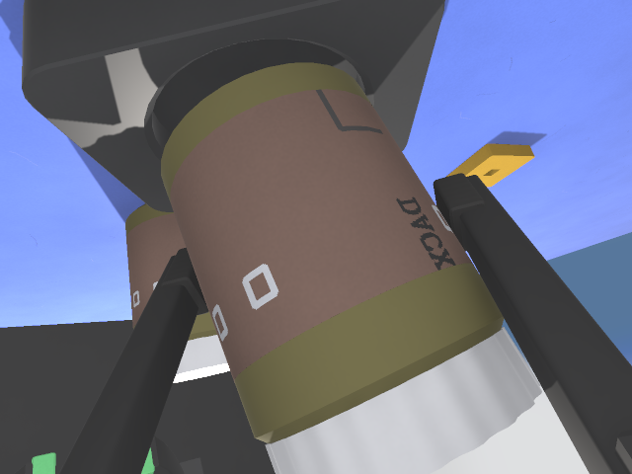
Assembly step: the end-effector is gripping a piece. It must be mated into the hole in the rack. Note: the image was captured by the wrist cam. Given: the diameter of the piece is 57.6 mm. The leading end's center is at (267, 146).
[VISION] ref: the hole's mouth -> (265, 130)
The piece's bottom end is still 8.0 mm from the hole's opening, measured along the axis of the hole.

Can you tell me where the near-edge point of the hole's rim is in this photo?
(247, 48)
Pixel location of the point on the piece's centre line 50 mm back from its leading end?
(349, 313)
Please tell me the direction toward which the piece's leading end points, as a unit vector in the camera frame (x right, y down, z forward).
[-0.42, -0.84, 0.34]
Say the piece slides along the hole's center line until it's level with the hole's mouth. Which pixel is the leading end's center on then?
(262, 122)
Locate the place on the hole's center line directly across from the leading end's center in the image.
(270, 154)
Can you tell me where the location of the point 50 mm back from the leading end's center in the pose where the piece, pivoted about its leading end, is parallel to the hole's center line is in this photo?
(308, 328)
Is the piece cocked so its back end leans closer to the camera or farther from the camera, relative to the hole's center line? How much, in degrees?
Closer, 2°
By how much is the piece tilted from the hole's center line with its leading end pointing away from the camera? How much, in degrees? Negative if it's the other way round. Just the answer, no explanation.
2
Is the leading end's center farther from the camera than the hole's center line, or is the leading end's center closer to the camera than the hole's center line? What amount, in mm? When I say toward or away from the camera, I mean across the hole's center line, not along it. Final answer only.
Closer, 4.1 mm
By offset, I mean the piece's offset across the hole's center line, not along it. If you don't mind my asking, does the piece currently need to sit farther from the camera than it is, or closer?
farther
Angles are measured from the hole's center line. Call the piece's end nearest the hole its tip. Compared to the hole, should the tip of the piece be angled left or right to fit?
Right.
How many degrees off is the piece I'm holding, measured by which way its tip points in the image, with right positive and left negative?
-11°
